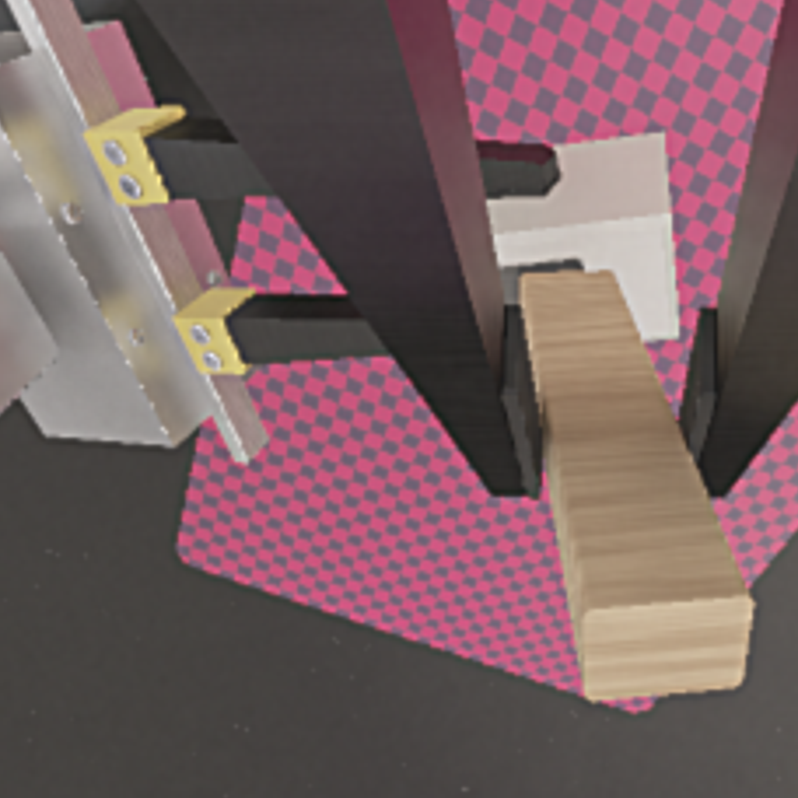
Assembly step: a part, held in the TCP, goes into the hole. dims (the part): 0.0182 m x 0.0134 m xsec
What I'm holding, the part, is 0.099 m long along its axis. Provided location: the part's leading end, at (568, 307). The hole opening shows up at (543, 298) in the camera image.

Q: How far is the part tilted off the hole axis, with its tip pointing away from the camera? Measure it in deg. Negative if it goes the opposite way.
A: 5
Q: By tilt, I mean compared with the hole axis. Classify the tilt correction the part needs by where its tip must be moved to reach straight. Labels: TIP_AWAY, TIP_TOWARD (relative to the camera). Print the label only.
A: TIP_TOWARD
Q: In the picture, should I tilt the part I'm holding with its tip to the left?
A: No
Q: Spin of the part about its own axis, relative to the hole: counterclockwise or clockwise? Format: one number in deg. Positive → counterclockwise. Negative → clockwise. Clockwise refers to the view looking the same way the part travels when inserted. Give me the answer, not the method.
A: -8
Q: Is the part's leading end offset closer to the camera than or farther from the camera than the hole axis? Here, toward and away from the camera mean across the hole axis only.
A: closer
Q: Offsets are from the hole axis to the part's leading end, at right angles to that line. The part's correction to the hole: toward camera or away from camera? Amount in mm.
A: Away from camera, 10.2 mm.
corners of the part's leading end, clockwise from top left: (518, 273), (615, 269), (614, 338), (522, 343)
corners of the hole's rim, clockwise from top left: (492, 270), (582, 259), (591, 324), (506, 334)
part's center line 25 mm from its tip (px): (583, 362)
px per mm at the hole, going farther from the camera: 4.4
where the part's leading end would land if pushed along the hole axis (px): (573, 256)
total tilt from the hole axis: 10 degrees
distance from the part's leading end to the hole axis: 11.5 mm
